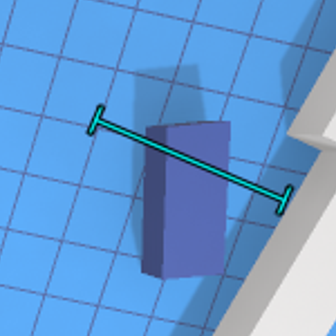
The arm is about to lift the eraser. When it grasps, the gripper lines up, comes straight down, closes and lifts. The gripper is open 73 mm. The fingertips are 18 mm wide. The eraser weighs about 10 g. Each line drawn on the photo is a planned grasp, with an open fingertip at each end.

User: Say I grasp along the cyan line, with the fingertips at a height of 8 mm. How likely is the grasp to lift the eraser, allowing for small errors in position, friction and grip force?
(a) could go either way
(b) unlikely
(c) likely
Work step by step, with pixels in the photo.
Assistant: Open fingertips: [95, 120] and [284, 200]
Way in: clear.
The fingers overlap it by 4 mm from their tips.
Width at the pads: 30 mm
Once gripped, the pads press on it head-on.
Weight: about 10 g
Center of mass: [184, 200], 14 mm horizontally from the middle of where it's gripped
The pads can hold that.
Answer: c
